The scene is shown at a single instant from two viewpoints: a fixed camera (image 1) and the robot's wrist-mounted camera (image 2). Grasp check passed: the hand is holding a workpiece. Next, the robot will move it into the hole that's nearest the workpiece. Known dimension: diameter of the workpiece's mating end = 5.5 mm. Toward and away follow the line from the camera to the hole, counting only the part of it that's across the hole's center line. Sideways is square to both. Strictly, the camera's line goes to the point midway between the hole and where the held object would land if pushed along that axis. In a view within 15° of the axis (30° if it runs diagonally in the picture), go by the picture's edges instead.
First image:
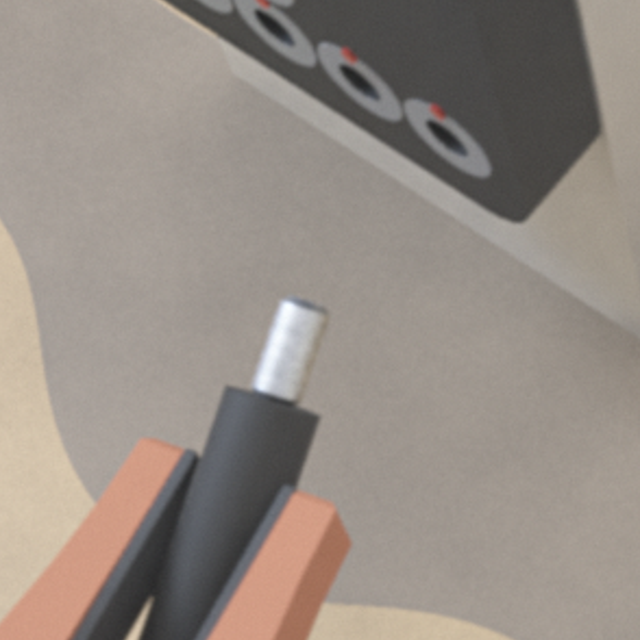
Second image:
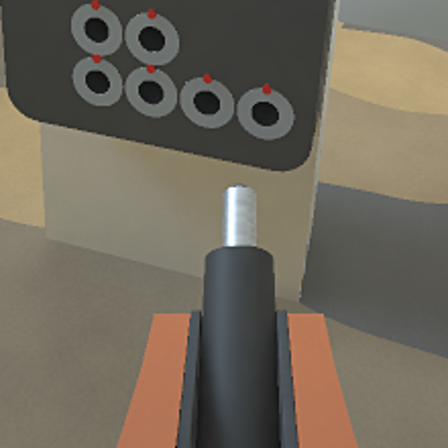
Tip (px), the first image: (307, 300)
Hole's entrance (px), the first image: (447, 138)
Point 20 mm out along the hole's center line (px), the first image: (326, 274)
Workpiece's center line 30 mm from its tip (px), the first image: (213, 575)
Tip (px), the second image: (239, 190)
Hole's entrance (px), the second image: (265, 113)
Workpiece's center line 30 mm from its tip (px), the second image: (238, 418)
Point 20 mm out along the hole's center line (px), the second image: (241, 176)
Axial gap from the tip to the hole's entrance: 24 mm
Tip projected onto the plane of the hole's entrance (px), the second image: (267, 113)
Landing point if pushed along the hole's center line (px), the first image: (450, 139)
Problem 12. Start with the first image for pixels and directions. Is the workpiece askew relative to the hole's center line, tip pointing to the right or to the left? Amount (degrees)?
Left, 23 degrees
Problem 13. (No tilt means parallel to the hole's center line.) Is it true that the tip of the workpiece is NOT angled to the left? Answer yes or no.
no
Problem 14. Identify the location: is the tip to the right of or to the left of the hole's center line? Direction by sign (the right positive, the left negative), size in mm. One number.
0
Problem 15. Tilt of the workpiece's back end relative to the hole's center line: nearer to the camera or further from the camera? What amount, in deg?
Further, 15 degrees
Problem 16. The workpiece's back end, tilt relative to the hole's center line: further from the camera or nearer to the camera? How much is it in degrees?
Further, 15 degrees
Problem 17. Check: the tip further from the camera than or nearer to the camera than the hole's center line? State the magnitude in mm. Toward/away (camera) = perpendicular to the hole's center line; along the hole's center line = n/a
0 mm
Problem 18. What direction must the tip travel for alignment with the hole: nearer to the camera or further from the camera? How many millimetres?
0 mm
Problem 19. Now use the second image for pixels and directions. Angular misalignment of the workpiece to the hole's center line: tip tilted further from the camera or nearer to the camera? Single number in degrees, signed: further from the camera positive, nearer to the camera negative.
-20
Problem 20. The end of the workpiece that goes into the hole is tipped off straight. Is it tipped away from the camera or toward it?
toward
